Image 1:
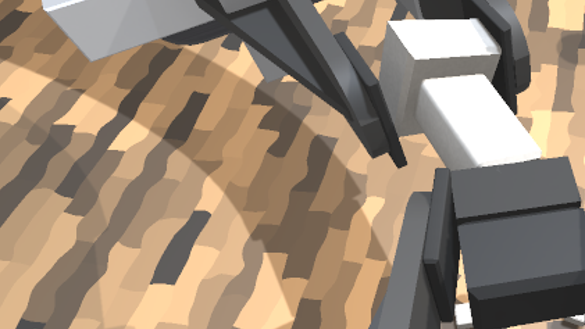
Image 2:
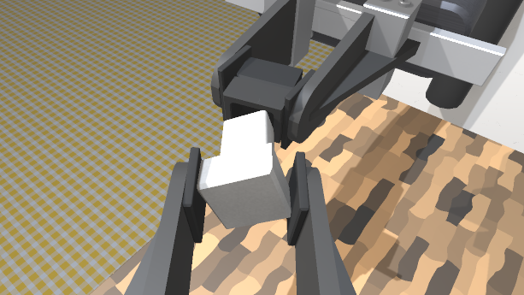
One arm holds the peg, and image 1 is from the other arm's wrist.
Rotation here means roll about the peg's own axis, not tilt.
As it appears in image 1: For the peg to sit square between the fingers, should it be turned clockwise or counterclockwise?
counterclockwise

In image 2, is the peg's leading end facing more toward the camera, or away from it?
away

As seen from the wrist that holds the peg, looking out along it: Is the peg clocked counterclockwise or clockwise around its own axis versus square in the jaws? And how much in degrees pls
counterclockwise, 21.4°
